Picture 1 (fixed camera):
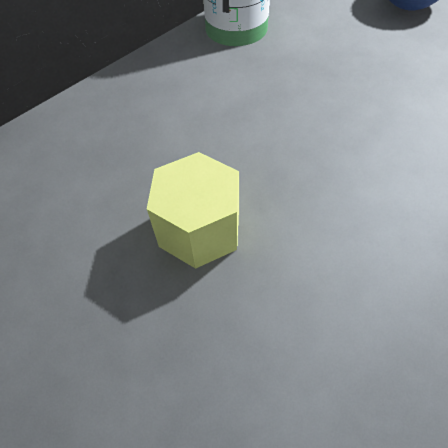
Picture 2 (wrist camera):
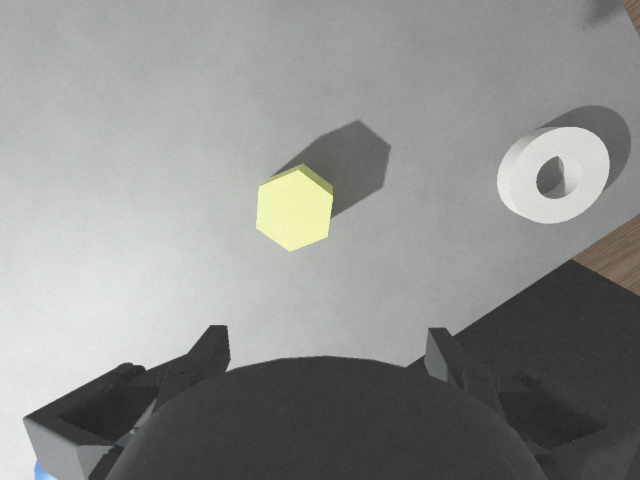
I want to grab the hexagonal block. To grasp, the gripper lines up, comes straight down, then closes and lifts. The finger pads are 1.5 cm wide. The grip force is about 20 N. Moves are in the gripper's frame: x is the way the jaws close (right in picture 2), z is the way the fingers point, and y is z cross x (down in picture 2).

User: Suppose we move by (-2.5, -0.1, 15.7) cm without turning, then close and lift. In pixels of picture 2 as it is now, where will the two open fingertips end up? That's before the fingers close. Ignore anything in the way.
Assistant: (253, 222) and (341, 223)

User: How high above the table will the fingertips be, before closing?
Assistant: 0.9 cm

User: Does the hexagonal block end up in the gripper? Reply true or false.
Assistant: true
